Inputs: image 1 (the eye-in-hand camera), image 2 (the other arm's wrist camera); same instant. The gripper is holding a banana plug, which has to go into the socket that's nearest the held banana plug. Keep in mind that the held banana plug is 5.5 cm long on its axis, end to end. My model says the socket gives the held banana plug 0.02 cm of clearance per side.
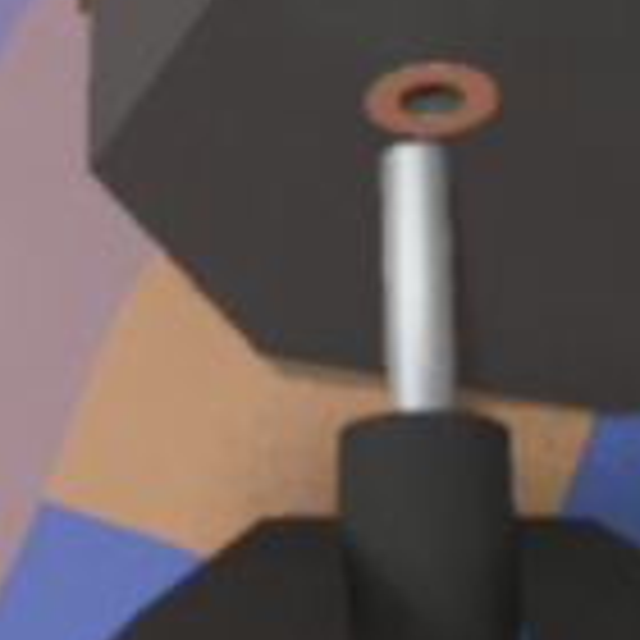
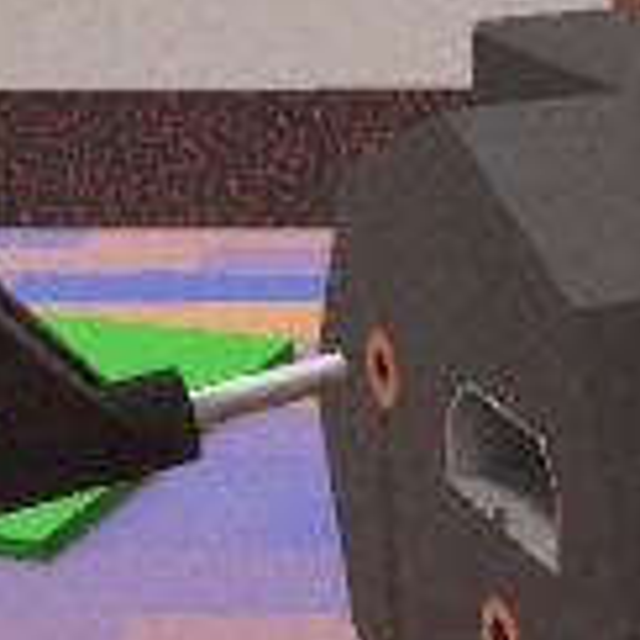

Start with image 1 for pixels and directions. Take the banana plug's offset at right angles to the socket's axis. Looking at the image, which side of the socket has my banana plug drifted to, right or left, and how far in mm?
Left, 1.3 mm
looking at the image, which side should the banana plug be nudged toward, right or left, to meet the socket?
right
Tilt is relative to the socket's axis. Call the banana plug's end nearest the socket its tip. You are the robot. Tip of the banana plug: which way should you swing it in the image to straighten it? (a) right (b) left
b
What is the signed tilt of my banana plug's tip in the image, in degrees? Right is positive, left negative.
2°
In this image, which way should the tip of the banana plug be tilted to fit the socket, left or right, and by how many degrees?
Left, 2 degrees
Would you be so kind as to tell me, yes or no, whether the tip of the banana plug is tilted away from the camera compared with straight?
No
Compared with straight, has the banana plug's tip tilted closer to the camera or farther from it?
Closer to the camera.
